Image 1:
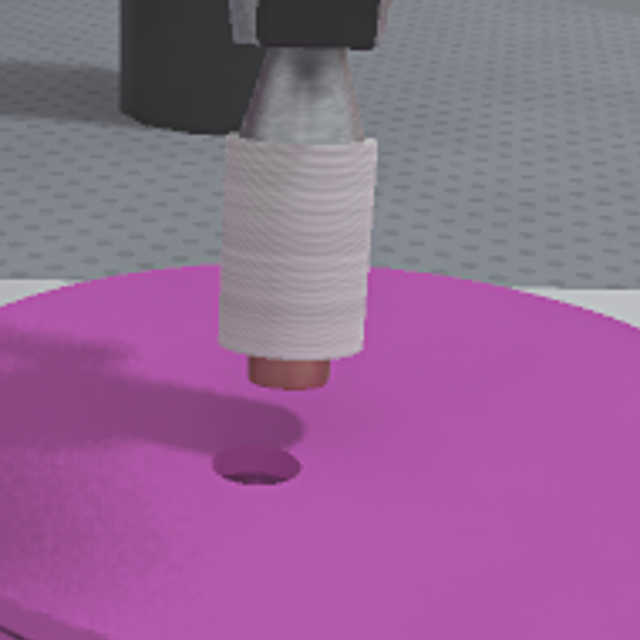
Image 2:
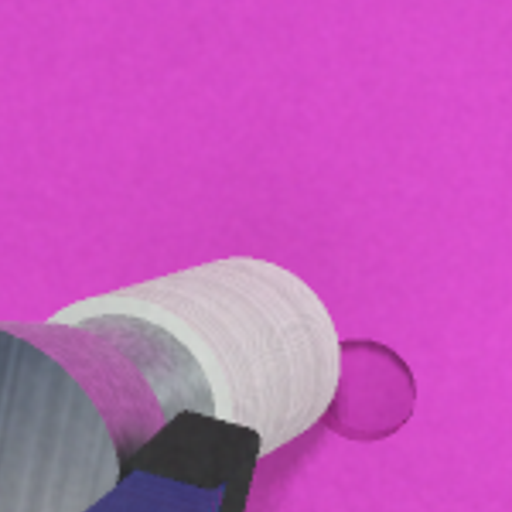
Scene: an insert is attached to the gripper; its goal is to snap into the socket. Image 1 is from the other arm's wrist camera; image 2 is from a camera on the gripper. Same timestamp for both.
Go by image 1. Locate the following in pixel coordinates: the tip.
x=287, y=380
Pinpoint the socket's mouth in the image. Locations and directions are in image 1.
x=255, y=464
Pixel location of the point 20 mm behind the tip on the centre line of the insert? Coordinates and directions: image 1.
x=295, y=253
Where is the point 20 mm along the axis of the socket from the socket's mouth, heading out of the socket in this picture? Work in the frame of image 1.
x=262, y=344
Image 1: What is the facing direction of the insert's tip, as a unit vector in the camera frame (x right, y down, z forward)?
[-0.03, 0.93, 0.36]
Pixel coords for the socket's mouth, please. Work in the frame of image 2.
x=362, y=390
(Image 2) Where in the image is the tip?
x=267, y=343
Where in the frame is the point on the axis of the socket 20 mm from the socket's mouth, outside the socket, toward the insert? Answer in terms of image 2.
x=332, y=434
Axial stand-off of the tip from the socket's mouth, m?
0.009 m
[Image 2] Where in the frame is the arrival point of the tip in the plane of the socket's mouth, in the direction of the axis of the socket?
x=284, y=327
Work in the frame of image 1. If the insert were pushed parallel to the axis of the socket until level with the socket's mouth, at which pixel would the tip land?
x=284, y=433
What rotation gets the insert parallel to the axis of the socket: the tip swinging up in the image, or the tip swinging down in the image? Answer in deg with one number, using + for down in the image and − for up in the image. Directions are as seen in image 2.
-3.6
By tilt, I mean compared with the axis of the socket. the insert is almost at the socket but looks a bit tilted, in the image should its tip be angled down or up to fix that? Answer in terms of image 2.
its tip should be angled up.
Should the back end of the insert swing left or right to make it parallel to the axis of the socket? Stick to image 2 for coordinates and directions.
right
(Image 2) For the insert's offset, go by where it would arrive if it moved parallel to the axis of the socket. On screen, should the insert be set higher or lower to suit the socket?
lower
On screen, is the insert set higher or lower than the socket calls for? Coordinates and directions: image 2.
higher
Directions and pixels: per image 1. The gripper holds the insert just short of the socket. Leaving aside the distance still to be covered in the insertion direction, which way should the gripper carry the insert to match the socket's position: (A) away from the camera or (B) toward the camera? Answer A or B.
B
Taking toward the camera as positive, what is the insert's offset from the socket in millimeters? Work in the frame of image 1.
-12 mm
